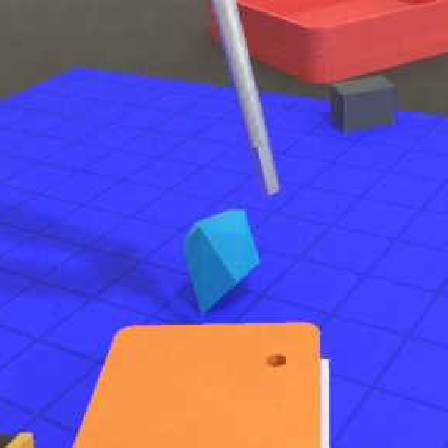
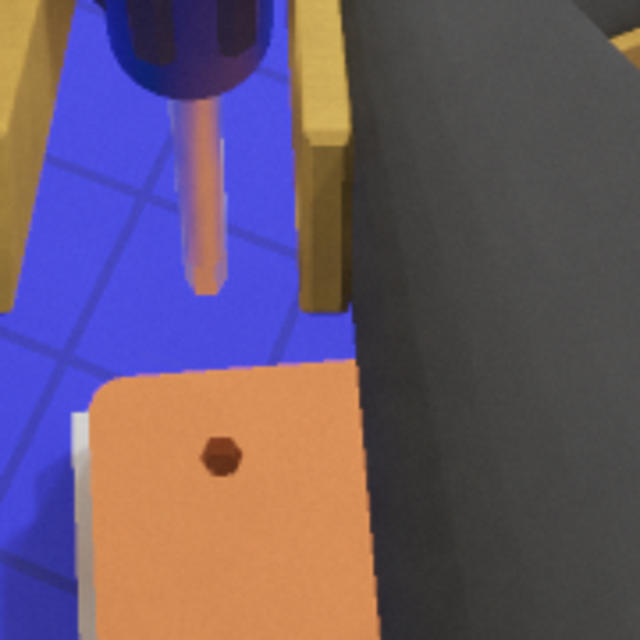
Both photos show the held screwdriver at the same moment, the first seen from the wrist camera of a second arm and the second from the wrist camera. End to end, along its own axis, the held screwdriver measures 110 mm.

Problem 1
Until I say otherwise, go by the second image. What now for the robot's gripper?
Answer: Swing the held screwdriver's back end 10 deg to the far side, pivoting on its tip. Twist it 5 deg counterclockwise, as seen from its back end. Shift the held screwdriver 2.8 mm right and 0.9 mm to the near side. Then slide it straight in.
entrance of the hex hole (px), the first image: (276, 360)
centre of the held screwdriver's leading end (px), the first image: (270, 192)
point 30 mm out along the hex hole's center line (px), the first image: (267, 246)
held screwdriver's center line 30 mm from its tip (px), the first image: (230, 28)
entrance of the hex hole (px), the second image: (221, 456)
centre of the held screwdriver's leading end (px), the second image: (206, 277)
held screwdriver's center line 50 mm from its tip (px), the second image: (193, 81)
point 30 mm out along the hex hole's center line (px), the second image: (230, 337)
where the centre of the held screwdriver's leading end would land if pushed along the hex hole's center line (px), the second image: (197, 446)
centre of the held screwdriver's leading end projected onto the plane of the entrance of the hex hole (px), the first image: (282, 353)

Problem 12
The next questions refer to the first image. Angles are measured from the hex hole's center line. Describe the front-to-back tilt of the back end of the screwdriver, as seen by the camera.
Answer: Leaning away from the camera

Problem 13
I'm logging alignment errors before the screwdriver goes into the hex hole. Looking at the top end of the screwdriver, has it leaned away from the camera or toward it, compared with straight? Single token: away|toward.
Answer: away

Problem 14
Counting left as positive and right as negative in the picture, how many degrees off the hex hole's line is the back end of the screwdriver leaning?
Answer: 10°

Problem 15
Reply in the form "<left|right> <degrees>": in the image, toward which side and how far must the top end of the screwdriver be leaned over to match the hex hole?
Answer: right 10
